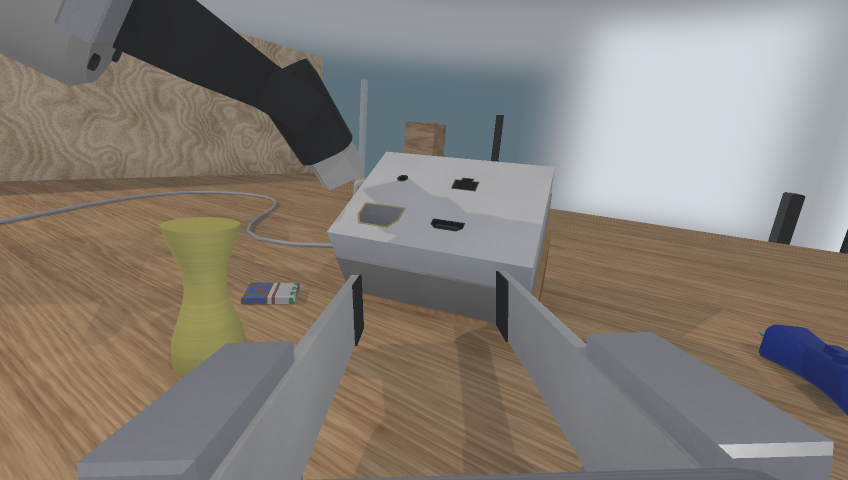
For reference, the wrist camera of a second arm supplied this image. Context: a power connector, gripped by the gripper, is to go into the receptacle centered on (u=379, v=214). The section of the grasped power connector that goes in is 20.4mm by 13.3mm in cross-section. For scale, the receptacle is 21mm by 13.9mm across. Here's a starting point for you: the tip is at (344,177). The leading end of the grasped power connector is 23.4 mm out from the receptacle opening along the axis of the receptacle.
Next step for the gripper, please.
Tilt the power connector's back end 13.2° to the right and 8.2° nearer to the camera, pivoting on its tip. Twist it 29.5° clockwise, as seen from its back end. Move the power connector 0.0108 m to the right and 0.0040 m nearer to the camera. Then guide it straight in.
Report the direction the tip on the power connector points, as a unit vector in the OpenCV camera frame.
[0.37, 0.71, 0.60]
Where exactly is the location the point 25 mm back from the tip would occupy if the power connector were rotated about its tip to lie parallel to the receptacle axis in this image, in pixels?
(328,127)
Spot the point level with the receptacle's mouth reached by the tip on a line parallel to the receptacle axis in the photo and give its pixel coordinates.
(356,216)
